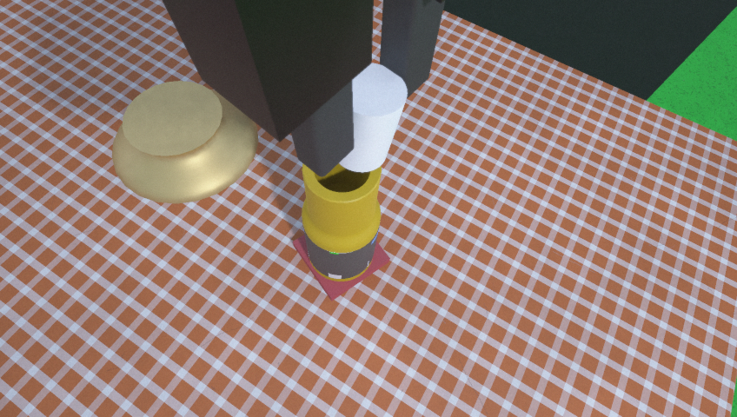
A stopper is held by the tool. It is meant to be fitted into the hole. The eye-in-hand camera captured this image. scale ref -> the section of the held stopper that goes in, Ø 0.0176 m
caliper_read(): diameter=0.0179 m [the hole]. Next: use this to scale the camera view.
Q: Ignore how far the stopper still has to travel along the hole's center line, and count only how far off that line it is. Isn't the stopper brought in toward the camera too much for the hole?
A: No
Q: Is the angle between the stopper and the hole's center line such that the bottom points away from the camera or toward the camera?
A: Toward
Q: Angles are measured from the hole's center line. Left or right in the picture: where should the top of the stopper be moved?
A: Left
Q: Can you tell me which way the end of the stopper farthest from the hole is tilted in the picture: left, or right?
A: Right
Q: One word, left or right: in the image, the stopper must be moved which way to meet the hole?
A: left
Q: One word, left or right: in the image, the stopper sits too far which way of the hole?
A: right
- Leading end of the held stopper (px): (359, 149)
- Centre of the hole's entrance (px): (342, 167)
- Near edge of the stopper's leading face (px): (359, 172)
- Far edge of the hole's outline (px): (343, 144)
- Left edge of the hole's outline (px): (313, 166)
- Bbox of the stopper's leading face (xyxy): [332, 129, 386, 172]
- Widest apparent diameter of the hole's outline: 57 px
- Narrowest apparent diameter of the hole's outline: 48 px
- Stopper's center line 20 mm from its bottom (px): (368, 100)
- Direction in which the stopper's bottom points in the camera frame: [-0.13, 0.51, 0.85]
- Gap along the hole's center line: 7.7 mm
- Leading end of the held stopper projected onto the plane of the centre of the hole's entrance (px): (358, 164)
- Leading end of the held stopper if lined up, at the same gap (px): (342, 153)
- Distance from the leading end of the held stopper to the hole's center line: 5.3 mm
